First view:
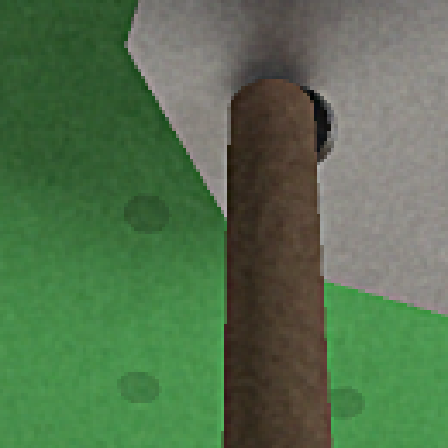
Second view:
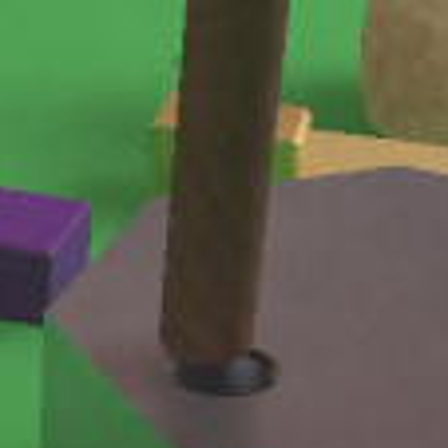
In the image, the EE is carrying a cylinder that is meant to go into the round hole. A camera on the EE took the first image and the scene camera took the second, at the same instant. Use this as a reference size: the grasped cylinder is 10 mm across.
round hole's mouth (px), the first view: (286, 129)
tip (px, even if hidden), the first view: (271, 105)
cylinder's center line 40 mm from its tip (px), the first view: (275, 367)
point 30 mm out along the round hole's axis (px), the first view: (286, 271)
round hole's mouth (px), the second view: (222, 369)
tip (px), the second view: (205, 345)
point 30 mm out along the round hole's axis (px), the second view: (239, 103)
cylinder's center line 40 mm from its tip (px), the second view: (235, 23)
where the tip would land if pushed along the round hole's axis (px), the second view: (205, 352)
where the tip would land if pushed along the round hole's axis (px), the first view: (271, 102)

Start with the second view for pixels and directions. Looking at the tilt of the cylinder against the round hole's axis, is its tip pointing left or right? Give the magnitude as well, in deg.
left, 1.4 degrees

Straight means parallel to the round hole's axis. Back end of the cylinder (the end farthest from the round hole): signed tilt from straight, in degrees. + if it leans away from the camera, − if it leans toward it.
-11.4°

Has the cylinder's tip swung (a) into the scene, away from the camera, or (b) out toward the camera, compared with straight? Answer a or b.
a

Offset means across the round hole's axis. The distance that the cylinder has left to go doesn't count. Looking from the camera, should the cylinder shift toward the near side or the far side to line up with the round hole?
Near side

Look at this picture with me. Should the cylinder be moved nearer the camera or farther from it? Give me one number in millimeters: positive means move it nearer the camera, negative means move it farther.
+3.6 mm
